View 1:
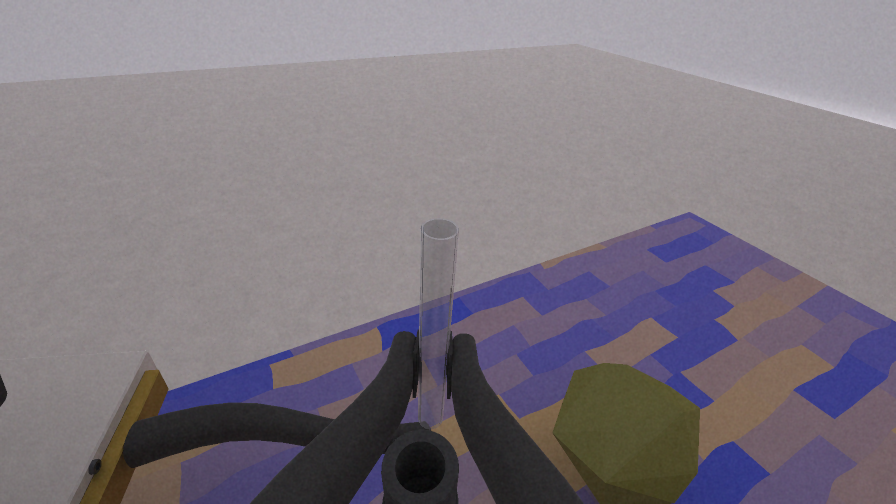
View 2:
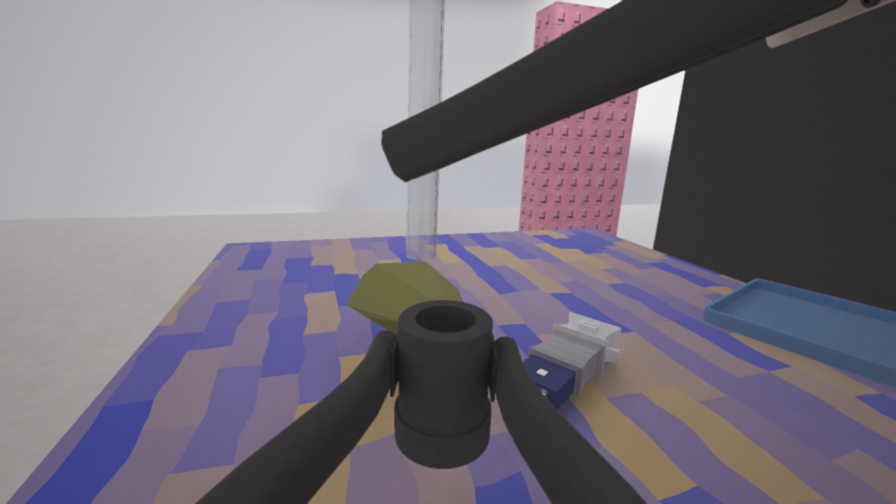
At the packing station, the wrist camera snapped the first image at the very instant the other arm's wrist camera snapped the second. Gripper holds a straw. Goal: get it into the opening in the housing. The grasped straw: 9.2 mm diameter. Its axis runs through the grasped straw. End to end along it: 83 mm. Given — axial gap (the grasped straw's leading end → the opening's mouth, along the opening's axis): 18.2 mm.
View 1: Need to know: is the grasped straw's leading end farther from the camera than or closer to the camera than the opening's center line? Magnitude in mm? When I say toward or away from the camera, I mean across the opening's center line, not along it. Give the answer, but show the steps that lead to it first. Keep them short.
View 1: bottom at (430, 417), opening at (420, 466)
View 2: bottom at (421, 256), opening at (445, 318)
Let g be the gap along the axis, d the offset away from view 1's camera, and s the offset to the right in view 1
s ≈ 3.6 mm
In view 1 it looks 15.6 mm out along the axis: 0.42 g + 0.91 d - 0.02 s = 15.6
In view 2 it looks 18.6 mm out along the axis: 0.9 g + 0.07 d + 0.43 s = 18.6
Solving: g = 18.3 mm, d = 8.8 mm
So: farther, 8.8 mm

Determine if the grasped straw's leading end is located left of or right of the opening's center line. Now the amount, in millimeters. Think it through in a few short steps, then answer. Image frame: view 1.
Bottom at (430, 417), opening at (420, 466)
Gap along the axis ≈ 18.2 mm
Pushed straight in, it lands at (429, 442)
Its miss has a component of 9.4 px right
Scale that way ≈ 2.61 px/mm
Offset = 9.4 / 2.61 = 3.6 mm
So: right, 3.6 mm

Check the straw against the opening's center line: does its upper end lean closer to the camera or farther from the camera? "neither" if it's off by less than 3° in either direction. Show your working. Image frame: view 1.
Bottom at (430, 417)
50 mm back along its center line: (435, 323)
If it were straight, that would be at (432, 322)
The difference has a component of 1.1 px closer to the camera
At about 2.56 px/mm, that's 1.1 / 2.56 = 0.4 mm
Its upper end leans asin(0.4 / 50) = 0° that way
So: neither
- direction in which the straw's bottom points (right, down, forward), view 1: [-0.05, 0.79, 0.61]
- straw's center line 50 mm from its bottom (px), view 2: (425, 81)
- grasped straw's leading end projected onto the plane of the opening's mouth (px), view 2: (420, 310)
